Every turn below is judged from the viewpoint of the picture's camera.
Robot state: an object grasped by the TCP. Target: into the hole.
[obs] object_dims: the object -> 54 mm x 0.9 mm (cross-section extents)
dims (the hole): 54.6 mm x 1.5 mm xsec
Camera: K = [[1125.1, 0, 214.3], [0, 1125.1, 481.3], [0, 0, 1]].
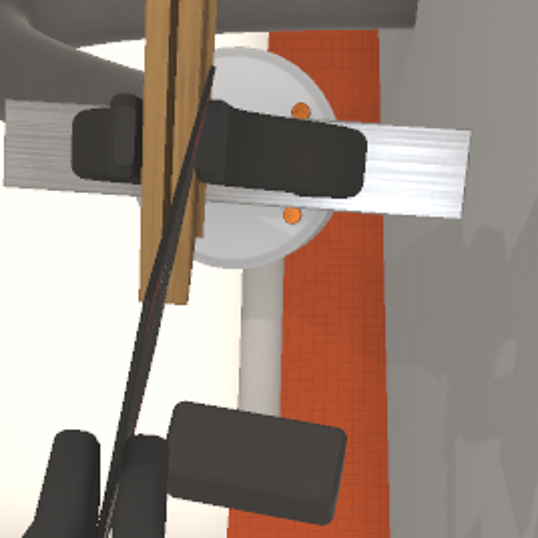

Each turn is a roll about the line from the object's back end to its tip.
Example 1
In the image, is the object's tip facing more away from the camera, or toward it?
away
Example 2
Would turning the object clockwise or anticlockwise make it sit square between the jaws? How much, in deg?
anticlockwise, 9°
